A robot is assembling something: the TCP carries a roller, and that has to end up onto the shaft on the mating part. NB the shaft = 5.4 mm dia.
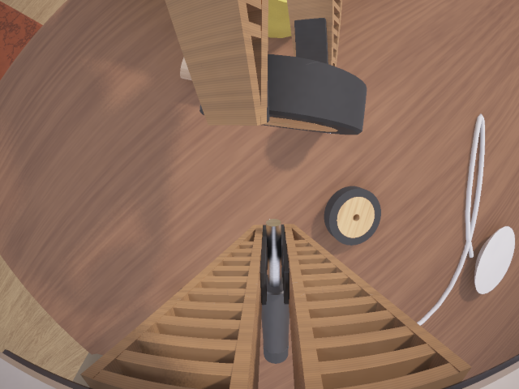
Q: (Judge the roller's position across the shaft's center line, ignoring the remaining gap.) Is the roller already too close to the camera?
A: Yes
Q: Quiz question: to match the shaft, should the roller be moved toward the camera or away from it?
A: Away from it
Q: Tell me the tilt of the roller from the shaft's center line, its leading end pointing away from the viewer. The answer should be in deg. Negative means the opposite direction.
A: -13
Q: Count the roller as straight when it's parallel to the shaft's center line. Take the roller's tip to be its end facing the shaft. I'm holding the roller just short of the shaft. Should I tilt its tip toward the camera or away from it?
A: Away from the camera.
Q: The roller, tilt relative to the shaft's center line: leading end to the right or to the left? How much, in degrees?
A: Left, 9°
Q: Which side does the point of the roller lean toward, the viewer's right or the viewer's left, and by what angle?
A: The viewer's left, 9°
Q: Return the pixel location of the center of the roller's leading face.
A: (280, 123)
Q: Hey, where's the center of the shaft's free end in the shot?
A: (273, 222)
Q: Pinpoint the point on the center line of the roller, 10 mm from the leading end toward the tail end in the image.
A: (284, 91)
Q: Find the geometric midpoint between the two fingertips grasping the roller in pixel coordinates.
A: (288, 111)
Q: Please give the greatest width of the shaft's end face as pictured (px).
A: 15 px
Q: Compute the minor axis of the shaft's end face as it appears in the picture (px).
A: 8 px
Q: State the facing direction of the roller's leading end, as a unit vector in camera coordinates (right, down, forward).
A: [-0.12, 0.97, 0.21]
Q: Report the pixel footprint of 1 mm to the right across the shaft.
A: 2.8
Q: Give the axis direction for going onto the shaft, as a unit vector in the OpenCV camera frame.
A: [0.05, 0.91, 0.41]
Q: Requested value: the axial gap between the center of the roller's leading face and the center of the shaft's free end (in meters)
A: 0.0349 m
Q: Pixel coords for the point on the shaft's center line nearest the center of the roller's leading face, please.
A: (270, 122)
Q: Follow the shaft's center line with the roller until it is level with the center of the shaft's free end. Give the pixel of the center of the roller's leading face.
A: (282, 224)
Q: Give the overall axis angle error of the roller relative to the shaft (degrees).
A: 15°
